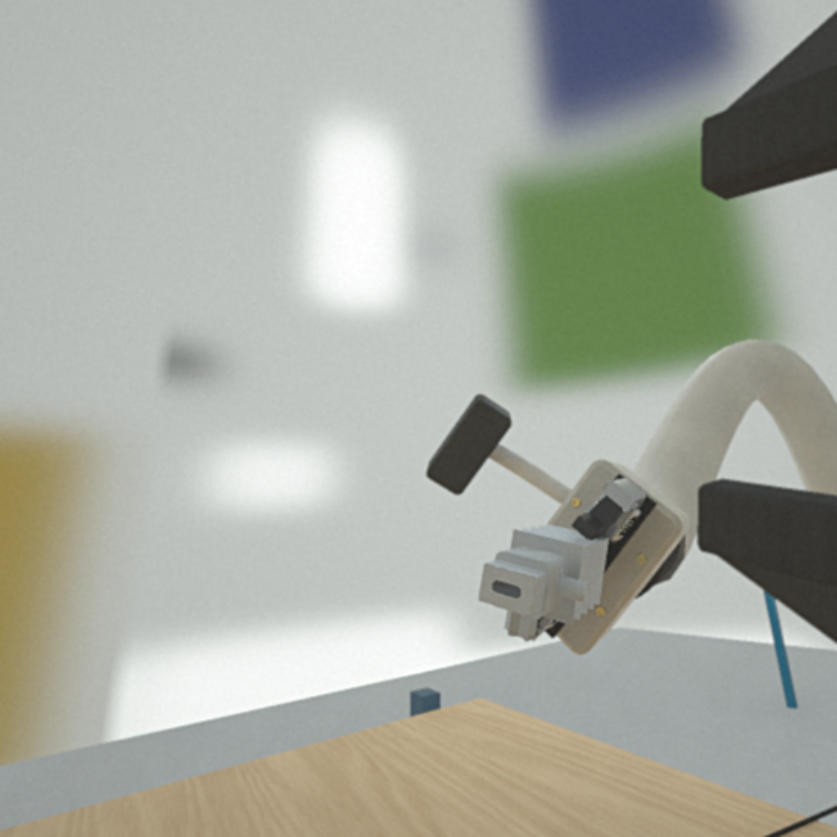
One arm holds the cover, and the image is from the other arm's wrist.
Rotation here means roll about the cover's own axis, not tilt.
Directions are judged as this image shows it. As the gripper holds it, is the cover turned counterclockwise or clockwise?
counterclockwise
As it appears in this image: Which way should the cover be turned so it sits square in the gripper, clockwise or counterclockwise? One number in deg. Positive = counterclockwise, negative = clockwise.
-29
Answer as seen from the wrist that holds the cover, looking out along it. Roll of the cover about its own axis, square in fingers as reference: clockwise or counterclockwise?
clockwise
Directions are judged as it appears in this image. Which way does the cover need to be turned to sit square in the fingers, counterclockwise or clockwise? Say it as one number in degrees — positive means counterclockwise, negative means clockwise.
-29
